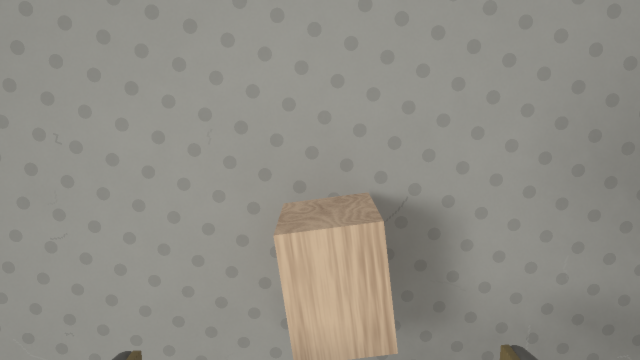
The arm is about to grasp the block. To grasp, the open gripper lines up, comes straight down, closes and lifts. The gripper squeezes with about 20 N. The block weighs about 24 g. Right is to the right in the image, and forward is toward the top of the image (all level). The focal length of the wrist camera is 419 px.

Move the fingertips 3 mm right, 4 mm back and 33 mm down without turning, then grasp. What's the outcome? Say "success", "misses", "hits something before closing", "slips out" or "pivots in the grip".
success

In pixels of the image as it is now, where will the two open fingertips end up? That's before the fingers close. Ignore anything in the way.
[193, 307] and [465, 303]
